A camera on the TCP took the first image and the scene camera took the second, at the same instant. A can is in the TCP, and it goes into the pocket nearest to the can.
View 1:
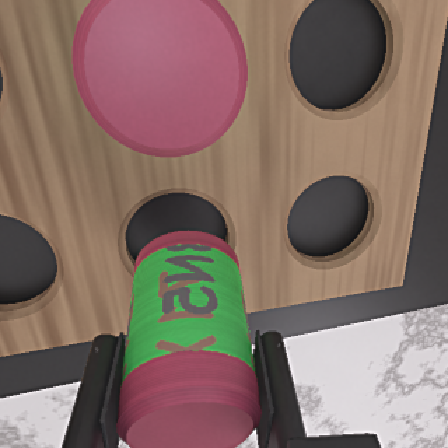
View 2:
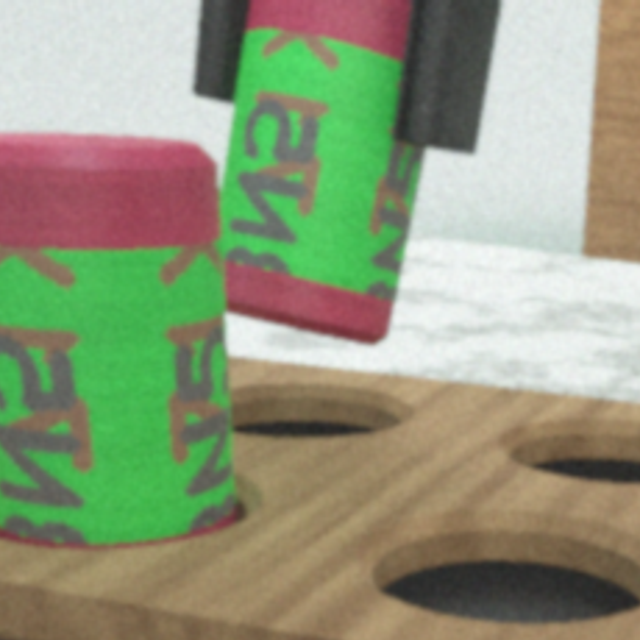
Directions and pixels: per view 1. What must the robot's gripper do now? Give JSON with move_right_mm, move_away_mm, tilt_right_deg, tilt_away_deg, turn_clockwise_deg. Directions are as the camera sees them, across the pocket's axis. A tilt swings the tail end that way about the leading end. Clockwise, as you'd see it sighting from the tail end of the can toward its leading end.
{"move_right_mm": -1.2, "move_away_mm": -1.4, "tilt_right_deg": 7, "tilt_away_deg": -14, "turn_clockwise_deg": 0}
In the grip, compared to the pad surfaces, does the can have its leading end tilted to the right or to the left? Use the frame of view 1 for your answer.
left
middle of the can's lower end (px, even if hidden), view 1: (188, 265)
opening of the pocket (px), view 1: (179, 243)
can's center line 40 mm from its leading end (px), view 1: (190, 392)
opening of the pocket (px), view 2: (300, 408)
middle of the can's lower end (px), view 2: (295, 328)
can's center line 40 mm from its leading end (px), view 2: (344, 58)
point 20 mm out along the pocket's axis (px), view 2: (297, 279)
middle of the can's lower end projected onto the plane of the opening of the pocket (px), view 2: (297, 406)
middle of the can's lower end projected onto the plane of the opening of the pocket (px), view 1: (183, 246)
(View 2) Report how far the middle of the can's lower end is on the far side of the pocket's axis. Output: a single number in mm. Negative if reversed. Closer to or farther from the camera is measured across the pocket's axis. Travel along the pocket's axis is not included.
+1.7
